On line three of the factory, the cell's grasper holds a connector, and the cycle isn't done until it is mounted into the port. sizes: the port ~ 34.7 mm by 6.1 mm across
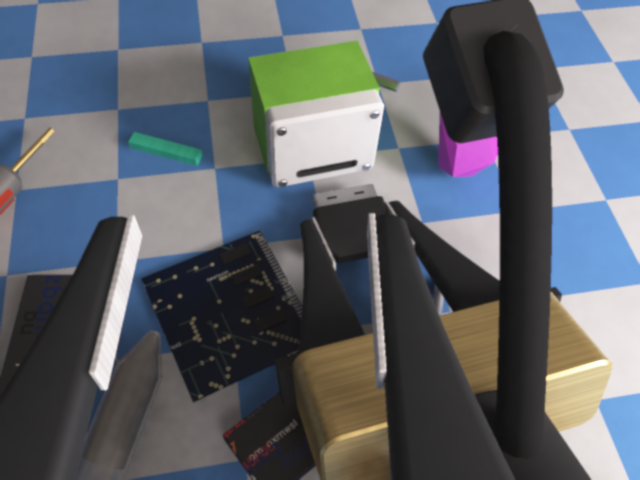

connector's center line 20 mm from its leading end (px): (352, 221)
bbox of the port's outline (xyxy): [296, 160, 357, 176]
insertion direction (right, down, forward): [-0.27, -0.82, 0.51]
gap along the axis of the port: 16.3 mm
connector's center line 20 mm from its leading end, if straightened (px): (353, 221)
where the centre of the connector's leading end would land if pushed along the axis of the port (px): (334, 168)
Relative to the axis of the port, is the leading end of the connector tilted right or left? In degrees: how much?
right, 2°
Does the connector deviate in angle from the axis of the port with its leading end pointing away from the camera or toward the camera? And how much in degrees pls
0°
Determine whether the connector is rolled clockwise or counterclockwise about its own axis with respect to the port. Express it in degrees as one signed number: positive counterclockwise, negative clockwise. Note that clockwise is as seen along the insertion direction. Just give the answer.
0
